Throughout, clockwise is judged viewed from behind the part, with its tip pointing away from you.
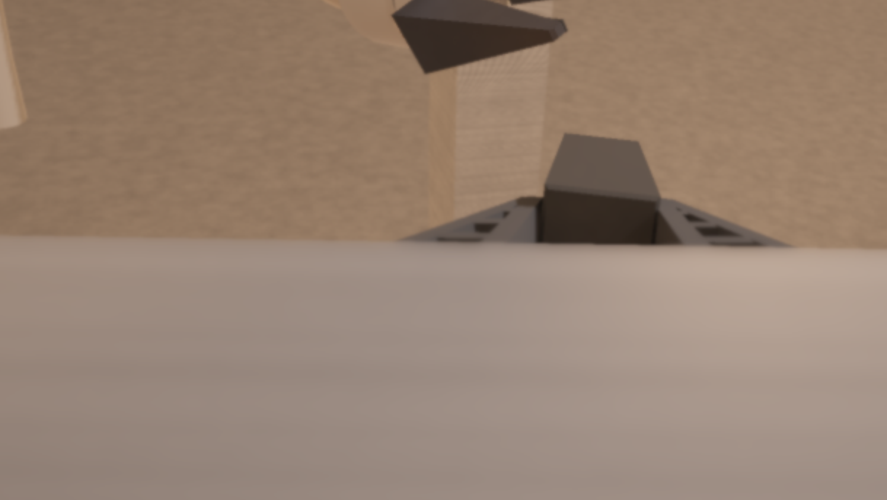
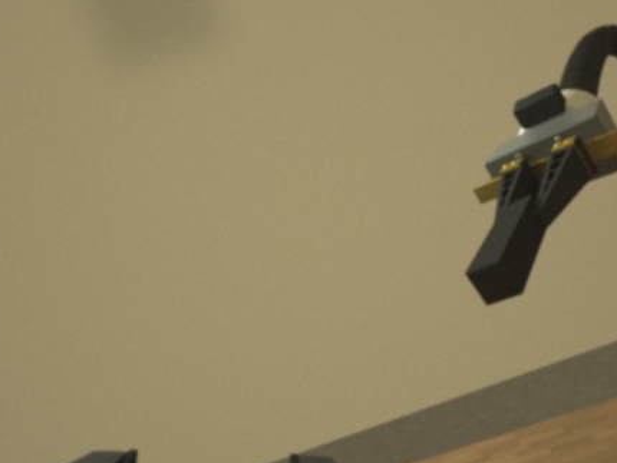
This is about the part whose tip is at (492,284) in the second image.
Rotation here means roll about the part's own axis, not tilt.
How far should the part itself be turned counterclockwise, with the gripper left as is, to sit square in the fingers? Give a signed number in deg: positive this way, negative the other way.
6
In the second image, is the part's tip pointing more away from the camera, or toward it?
toward
